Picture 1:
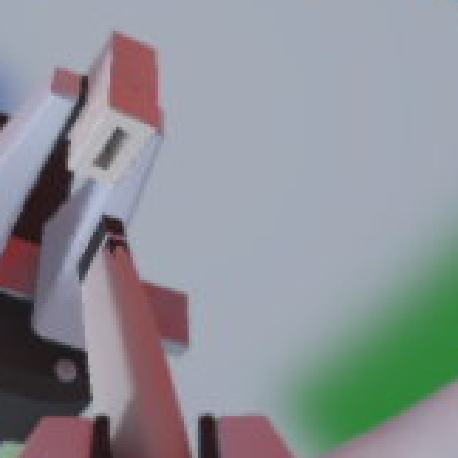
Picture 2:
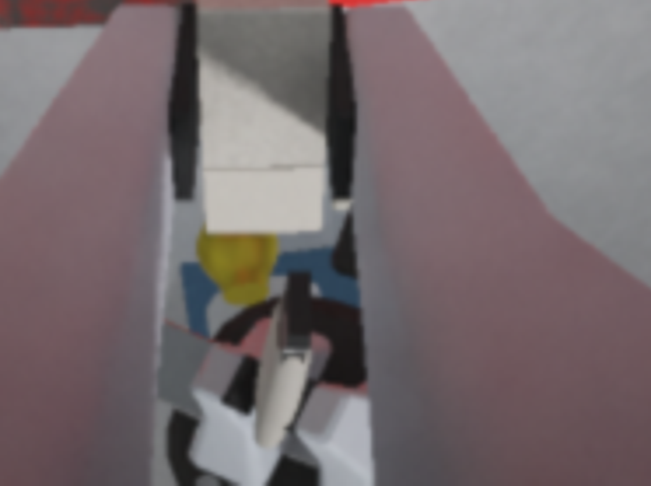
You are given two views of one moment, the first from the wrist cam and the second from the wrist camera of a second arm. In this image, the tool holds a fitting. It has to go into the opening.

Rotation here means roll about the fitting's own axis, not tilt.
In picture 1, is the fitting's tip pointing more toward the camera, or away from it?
Away

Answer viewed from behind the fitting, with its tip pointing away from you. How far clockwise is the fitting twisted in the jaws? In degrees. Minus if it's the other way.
26
